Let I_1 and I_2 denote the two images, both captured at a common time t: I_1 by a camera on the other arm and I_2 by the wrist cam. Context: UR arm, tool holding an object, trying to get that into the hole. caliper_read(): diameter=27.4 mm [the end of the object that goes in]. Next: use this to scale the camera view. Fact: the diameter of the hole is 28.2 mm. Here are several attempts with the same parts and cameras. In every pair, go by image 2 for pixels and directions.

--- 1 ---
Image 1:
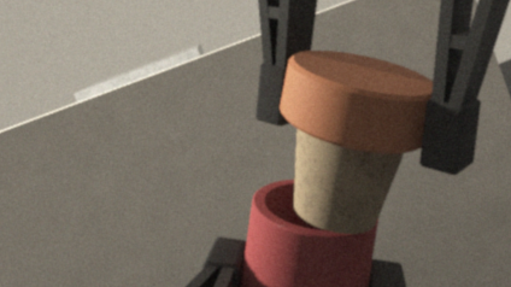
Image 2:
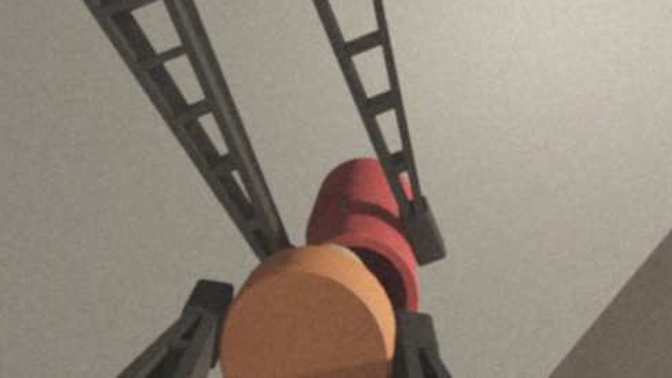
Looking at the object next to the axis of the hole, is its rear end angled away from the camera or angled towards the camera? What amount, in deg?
0°
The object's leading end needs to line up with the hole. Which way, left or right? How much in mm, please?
7.7 mm right

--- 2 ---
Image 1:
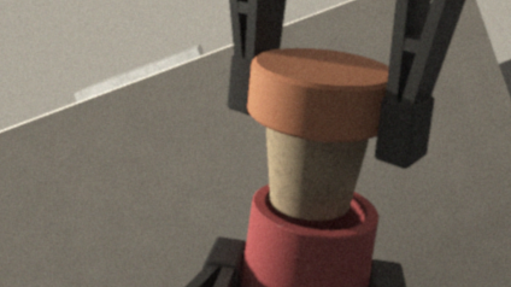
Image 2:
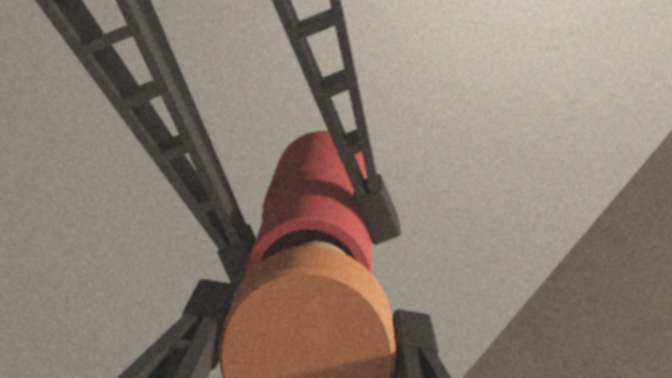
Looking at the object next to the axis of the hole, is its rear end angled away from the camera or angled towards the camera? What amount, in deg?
4° towards
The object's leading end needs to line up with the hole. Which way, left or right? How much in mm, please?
2.0 mm left
